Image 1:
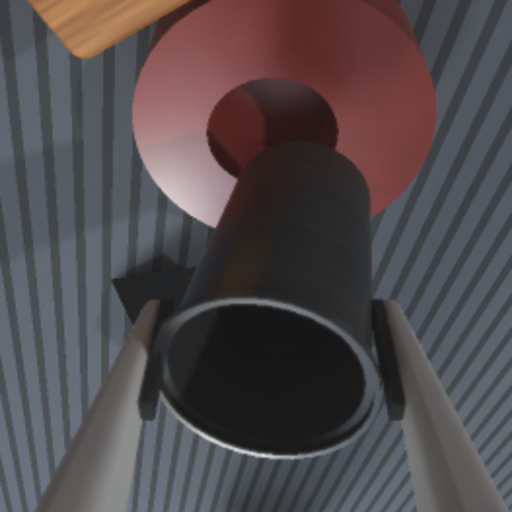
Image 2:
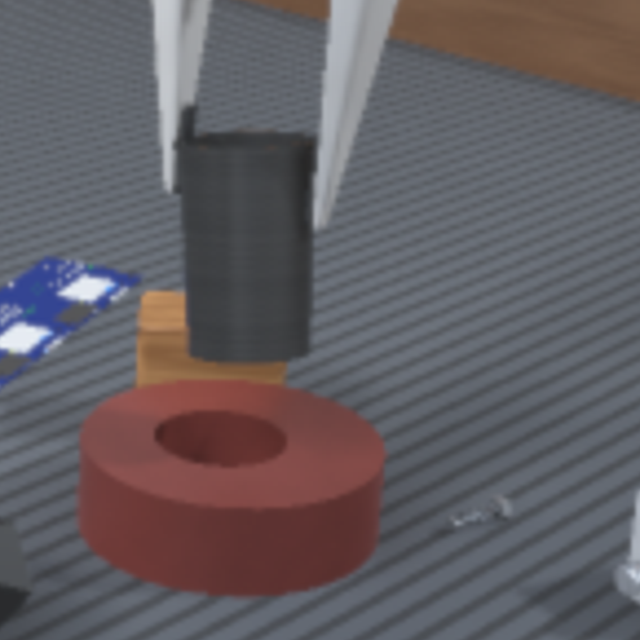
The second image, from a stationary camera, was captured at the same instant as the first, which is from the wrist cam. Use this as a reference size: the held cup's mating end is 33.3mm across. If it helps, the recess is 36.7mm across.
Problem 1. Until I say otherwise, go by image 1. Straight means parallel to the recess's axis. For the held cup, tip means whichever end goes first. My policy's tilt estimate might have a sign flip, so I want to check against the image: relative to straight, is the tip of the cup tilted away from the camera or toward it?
The tip is tilted away from the camera.

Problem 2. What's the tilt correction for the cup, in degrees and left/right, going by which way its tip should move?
9° left

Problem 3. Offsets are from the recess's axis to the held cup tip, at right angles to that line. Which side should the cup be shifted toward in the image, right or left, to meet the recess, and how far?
Left, 7.3 mm

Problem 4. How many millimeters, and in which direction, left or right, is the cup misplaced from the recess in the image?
7.3 mm, right
